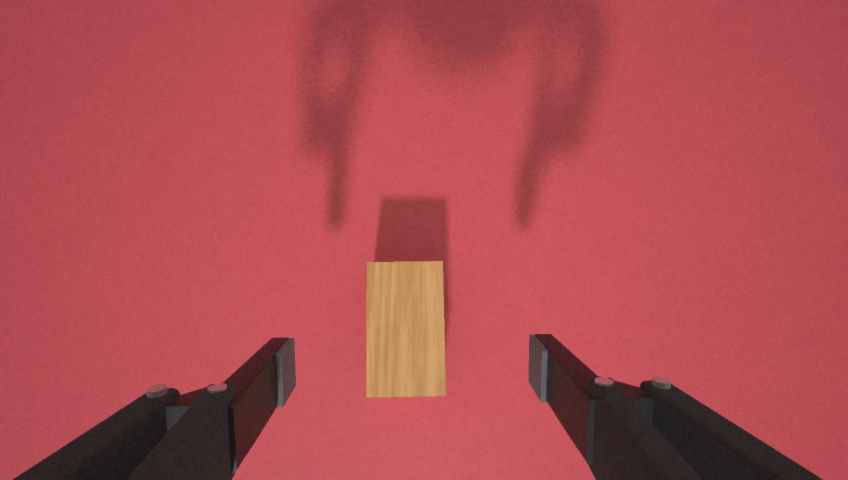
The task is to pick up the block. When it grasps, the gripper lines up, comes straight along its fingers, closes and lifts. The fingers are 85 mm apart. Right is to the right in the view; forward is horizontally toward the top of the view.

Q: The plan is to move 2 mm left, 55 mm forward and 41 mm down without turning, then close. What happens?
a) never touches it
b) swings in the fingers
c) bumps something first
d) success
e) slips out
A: a

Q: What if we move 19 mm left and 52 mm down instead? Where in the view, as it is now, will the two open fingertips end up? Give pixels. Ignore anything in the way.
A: [283, 347] and [460, 345]

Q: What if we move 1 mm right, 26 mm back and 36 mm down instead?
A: [316, 412] and [510, 409]
